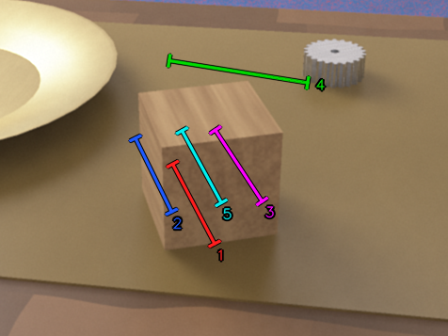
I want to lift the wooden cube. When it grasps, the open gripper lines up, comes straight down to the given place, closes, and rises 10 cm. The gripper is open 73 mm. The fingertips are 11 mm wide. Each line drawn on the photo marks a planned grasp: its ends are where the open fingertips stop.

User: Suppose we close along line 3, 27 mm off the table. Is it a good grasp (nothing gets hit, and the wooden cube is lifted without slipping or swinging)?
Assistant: Yes.
